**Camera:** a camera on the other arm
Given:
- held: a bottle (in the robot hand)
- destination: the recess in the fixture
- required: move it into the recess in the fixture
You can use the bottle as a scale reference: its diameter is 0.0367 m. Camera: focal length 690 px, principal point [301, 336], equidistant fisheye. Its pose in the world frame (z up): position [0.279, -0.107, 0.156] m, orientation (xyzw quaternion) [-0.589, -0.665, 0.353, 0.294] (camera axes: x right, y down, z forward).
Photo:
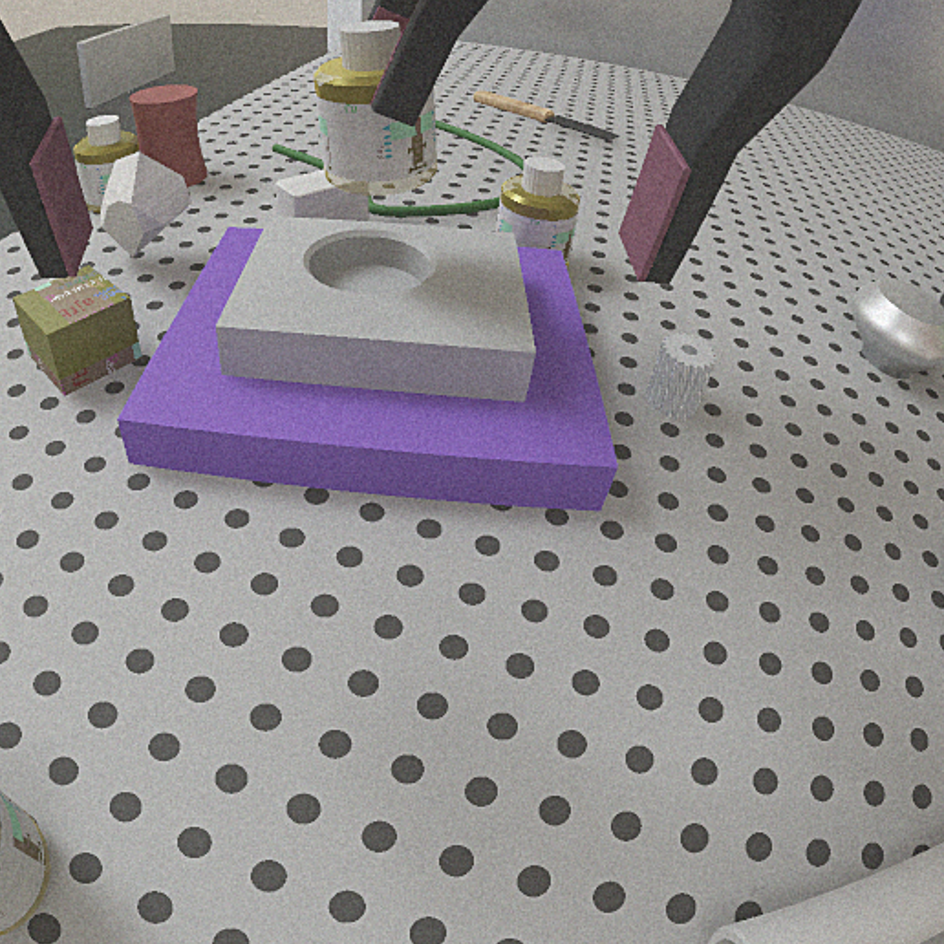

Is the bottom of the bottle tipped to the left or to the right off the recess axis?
Right
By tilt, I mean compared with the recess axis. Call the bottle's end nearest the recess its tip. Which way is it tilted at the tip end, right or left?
right
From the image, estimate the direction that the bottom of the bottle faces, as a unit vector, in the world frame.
[-0.02, 0.09, -1.00]
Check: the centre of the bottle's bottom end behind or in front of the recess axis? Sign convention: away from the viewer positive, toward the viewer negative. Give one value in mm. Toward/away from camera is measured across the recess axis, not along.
-1
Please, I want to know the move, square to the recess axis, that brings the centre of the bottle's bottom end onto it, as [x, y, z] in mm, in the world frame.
[-1.4, -3.1, 0.0]
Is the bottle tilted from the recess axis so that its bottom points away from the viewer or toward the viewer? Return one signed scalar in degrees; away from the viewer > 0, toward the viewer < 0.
1
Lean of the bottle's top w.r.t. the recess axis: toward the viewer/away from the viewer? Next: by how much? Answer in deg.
Toward, 1°
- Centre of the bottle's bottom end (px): [381, 175]
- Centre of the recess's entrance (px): [369, 259]
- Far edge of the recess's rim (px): [370, 231]
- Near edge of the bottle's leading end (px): [381, 195]
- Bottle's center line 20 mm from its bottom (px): [376, 117]
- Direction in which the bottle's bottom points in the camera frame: [0.12, 0.81, 0.58]
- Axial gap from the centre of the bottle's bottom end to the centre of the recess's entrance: 33 mm
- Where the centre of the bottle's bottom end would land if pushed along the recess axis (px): [378, 261]
